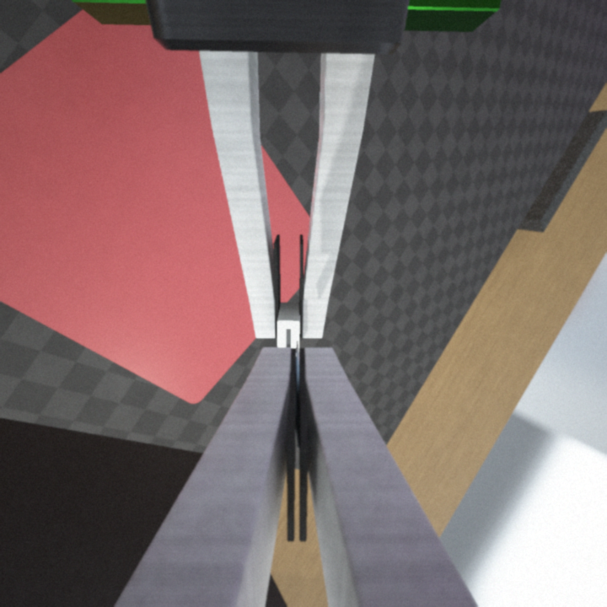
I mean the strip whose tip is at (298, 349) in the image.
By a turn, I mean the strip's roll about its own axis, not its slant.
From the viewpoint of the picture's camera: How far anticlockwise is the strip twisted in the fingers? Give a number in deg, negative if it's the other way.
+6
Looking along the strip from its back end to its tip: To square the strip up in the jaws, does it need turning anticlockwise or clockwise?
clockwise
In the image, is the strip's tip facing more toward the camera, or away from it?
away
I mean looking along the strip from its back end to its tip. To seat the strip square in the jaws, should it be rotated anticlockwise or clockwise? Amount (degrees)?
clockwise, 6°
